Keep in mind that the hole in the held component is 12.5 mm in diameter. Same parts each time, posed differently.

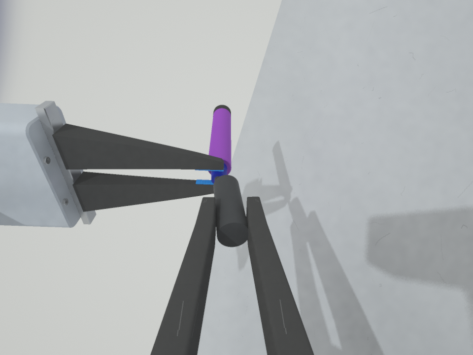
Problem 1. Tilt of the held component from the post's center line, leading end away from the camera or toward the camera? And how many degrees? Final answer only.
5.7° away
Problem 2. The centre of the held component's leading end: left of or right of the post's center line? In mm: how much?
5.1 mm right

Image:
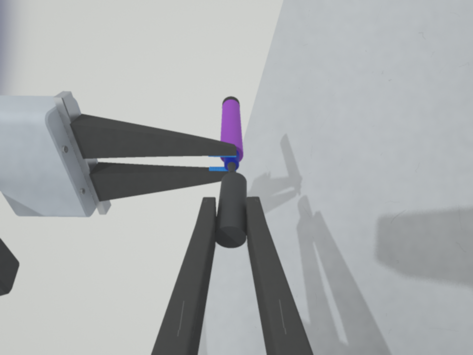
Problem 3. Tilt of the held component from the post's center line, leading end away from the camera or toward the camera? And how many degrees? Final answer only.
0.1° away
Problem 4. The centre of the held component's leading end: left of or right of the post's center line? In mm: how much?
1.4 mm right

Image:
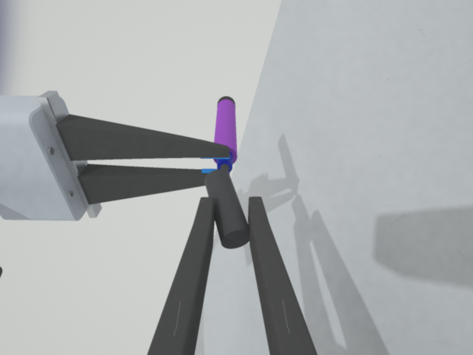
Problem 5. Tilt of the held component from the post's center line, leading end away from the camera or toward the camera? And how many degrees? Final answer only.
6.7° toward
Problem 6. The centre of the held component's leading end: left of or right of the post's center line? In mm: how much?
4.5 mm left

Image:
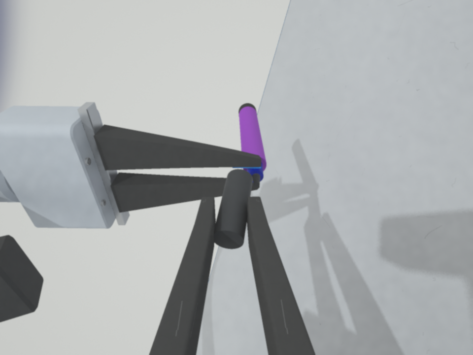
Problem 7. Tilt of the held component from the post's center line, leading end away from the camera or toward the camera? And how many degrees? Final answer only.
6.4° toward
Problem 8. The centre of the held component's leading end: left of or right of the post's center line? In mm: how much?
10.6 mm left

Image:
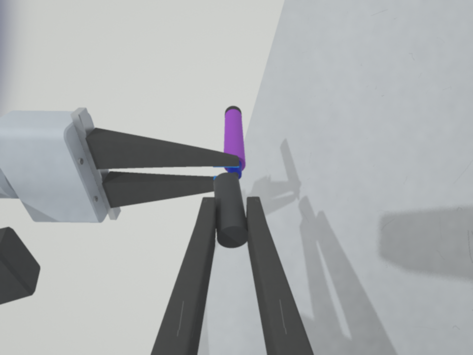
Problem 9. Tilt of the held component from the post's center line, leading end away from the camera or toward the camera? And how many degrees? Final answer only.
0.5° away
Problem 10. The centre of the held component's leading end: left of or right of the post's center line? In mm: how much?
5.8 mm left

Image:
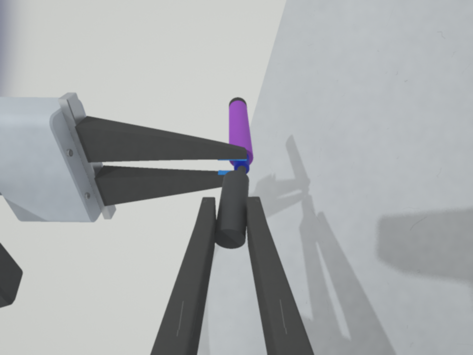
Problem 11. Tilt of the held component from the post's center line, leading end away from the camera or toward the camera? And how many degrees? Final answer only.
4.1° toward
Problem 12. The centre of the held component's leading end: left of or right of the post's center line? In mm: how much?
3.9 mm left

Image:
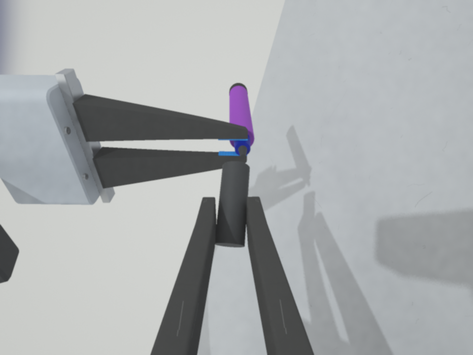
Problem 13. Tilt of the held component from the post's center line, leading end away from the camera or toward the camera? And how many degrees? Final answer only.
32.6° toward
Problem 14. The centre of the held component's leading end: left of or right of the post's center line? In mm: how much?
4.6 mm left

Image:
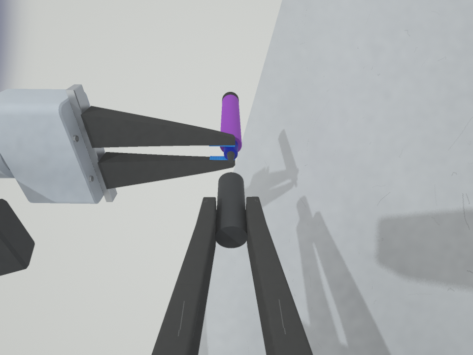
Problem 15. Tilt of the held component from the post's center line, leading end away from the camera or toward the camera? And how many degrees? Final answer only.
0.0°
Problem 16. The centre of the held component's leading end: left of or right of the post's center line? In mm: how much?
0.0 mm
